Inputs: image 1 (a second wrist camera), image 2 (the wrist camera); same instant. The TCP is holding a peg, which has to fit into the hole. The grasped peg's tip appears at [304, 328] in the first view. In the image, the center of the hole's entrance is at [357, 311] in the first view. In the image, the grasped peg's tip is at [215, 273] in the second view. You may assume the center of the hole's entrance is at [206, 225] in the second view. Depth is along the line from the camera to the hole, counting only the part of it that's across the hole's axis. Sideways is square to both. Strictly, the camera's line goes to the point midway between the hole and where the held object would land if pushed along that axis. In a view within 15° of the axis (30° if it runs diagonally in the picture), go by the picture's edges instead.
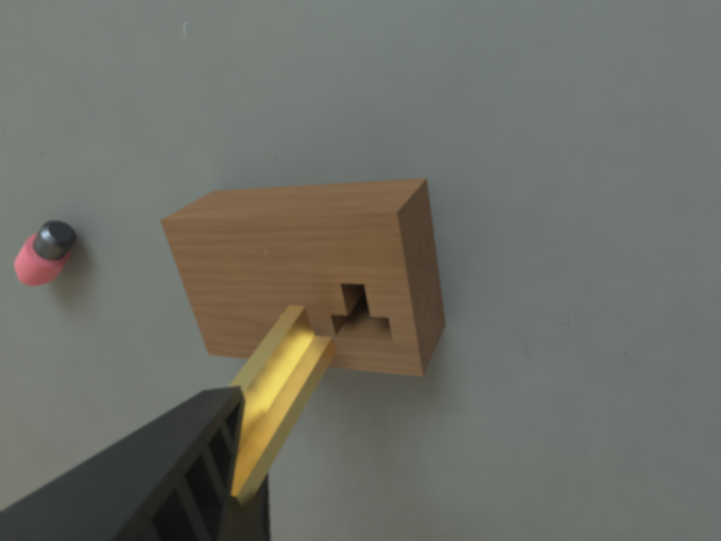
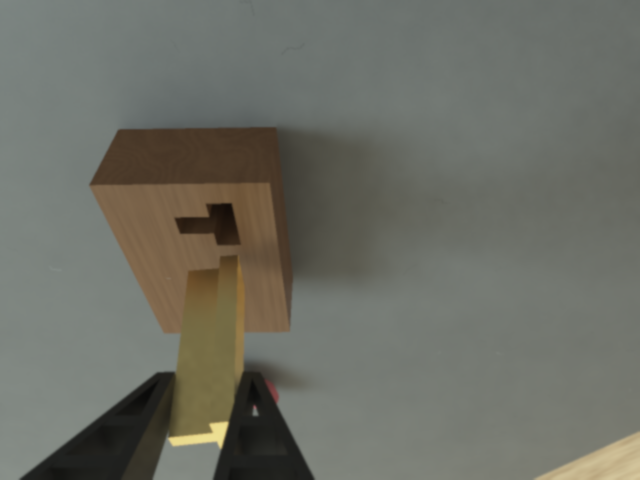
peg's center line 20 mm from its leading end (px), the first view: [268, 381]
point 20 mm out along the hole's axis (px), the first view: [326, 355]
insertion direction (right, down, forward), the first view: [0.36, -0.45, 0.82]
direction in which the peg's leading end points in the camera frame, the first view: [0.34, -0.54, 0.77]
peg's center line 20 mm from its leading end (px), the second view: [211, 331]
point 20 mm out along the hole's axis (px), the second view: [193, 280]
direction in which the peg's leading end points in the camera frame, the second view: [-0.11, -0.72, 0.69]
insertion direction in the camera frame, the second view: [0.00, -0.73, 0.68]
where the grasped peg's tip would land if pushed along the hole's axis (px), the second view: [219, 254]
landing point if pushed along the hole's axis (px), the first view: [316, 313]
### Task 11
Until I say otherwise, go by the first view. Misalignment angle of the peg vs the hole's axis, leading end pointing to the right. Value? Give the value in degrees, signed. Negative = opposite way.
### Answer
-5
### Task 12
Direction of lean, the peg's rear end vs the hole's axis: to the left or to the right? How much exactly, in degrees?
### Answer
5° right
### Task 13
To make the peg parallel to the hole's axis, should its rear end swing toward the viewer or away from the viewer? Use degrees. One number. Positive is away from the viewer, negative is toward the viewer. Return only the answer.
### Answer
-4
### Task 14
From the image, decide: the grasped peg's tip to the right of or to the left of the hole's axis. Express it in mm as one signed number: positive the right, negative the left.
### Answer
-8.5
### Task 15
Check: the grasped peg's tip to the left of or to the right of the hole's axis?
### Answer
left
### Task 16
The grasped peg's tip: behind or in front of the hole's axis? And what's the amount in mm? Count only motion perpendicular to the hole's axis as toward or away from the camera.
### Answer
9.8 mm behind
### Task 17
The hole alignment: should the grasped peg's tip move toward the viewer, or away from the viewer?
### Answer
toward
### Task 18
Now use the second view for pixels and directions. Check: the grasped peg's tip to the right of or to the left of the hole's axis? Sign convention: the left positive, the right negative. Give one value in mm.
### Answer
-5.4
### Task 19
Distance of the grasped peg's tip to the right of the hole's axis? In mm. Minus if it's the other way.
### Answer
5.4
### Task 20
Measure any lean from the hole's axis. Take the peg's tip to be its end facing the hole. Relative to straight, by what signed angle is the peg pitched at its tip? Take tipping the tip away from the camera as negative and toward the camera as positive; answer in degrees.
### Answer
-2°
